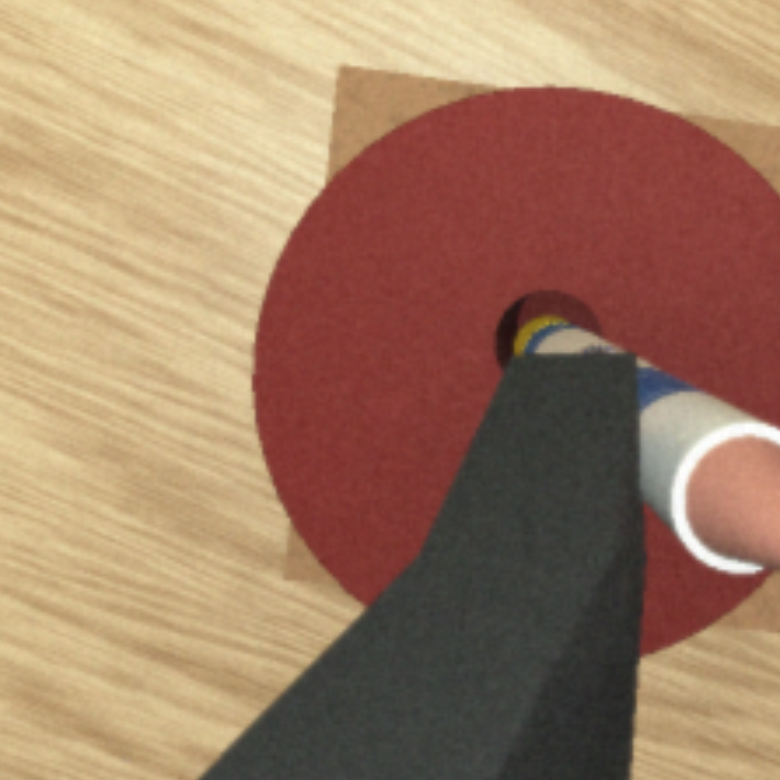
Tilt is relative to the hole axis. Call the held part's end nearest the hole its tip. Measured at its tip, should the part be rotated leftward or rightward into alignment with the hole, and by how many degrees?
Rightward, 12°

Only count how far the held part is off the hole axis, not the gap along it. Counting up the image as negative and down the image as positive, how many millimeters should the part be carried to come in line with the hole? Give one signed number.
-0.8 mm
